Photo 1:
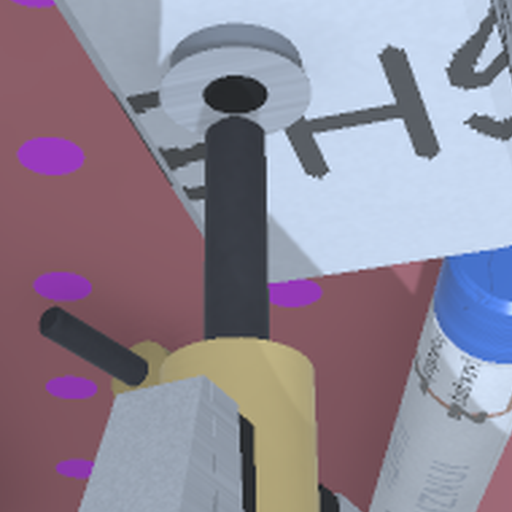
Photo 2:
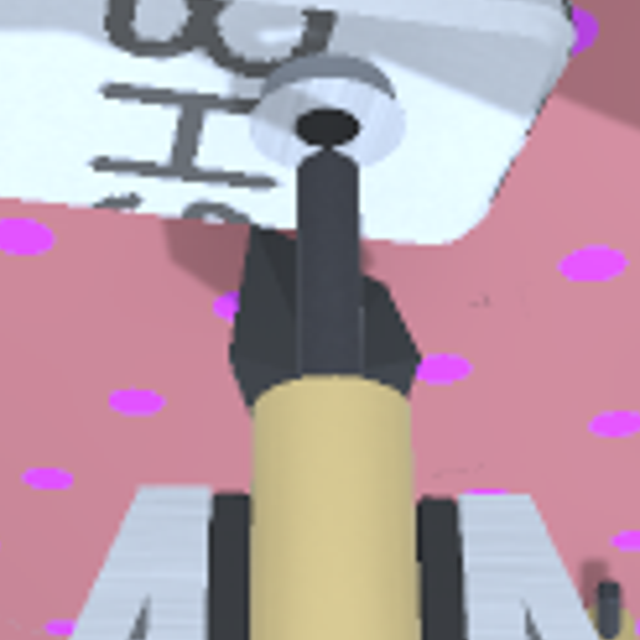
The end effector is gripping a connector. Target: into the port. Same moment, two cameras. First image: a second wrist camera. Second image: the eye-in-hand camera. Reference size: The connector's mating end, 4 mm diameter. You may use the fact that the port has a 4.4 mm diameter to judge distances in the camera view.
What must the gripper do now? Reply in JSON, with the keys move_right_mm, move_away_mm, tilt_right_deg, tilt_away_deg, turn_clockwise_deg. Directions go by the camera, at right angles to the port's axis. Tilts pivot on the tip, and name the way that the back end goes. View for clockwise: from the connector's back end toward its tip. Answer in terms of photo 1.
{"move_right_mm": 0.0, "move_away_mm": 0.0, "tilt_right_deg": 0, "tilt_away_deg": 0, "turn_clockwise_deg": 0}

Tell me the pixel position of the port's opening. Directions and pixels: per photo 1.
(235, 94)

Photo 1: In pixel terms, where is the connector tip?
(235, 128)

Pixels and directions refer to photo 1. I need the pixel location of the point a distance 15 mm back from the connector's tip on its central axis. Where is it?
(236, 329)

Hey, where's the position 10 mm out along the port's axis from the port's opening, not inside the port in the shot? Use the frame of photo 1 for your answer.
(235, 220)

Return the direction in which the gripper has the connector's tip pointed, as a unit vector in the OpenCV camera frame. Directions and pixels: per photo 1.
[0.03, -0.83, 0.56]

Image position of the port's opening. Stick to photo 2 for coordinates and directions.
(327, 127)

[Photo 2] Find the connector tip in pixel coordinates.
(327, 162)

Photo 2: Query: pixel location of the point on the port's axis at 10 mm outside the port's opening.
(328, 256)

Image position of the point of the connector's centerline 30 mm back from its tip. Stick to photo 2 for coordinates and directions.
(334, 615)

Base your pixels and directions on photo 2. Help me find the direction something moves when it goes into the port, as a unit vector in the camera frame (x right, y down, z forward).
[0.02, -0.83, 0.56]

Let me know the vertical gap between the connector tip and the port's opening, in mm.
2.8 mm

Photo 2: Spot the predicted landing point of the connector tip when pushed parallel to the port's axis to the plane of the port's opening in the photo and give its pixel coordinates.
(327, 127)

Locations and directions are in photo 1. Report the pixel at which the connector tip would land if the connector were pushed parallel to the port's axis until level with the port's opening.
(235, 94)
